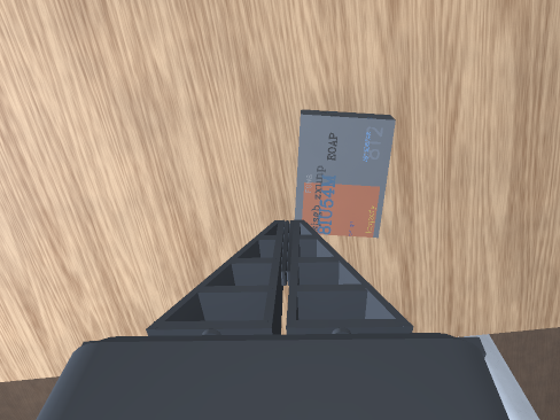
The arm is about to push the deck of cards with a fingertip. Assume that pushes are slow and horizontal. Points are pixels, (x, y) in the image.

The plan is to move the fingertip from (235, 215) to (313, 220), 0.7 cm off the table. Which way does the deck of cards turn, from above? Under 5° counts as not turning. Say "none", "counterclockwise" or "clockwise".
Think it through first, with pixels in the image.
In the image, it goes mostly right.
The center of mass is at (340, 175).
The push's line passes below the center of mass.
Pushing right, below the center of mass, turns it counterclockwise.
Answer: counterclockwise
